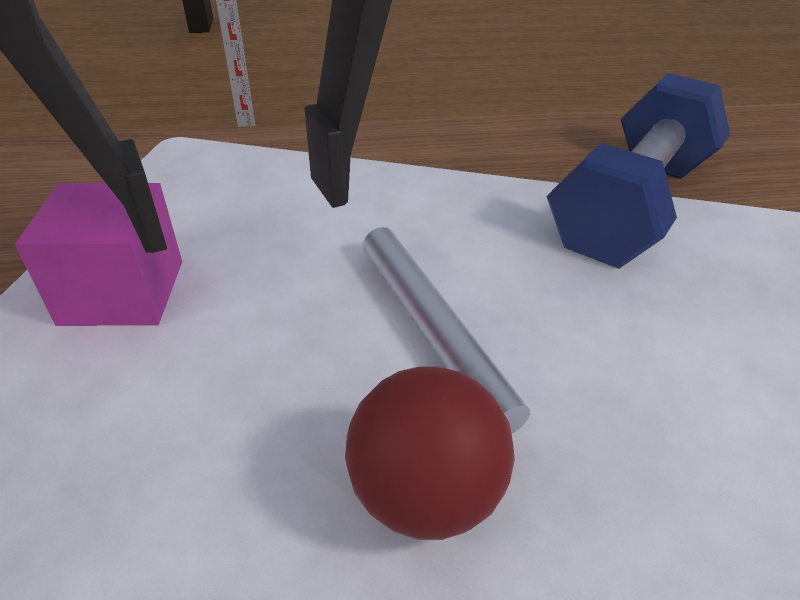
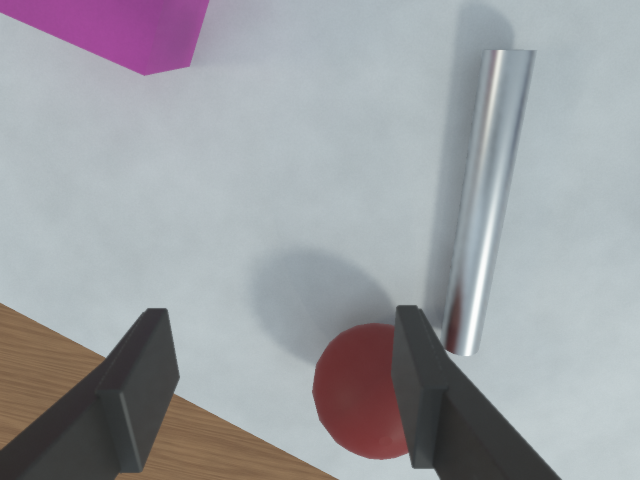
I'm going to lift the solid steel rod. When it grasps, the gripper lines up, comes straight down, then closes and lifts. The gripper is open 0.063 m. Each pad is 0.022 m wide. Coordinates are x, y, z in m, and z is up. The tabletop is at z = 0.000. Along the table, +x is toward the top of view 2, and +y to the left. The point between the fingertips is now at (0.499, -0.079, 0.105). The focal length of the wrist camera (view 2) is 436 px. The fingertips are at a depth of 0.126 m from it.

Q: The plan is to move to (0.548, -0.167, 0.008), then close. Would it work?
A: Yes

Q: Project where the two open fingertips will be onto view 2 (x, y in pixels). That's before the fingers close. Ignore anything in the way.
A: (421, 115) and (561, 114)
